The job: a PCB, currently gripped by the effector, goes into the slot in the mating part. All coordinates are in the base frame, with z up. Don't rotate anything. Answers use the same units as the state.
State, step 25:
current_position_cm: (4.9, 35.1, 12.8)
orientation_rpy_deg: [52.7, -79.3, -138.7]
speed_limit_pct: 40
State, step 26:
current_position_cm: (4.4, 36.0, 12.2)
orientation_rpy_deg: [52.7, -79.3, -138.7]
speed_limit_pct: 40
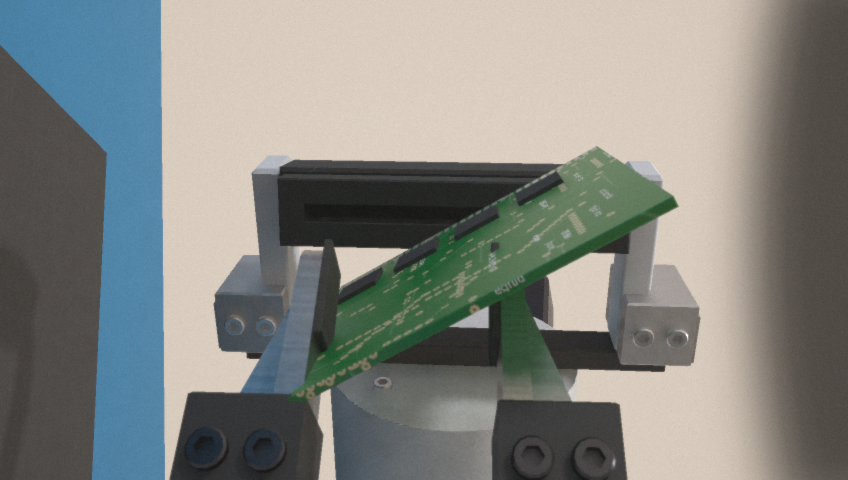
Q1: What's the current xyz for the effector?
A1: (4.4, 36.0, 12.2)

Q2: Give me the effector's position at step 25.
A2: (4.9, 35.1, 12.8)

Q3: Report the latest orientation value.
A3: [52.7, -79.3, -138.7]
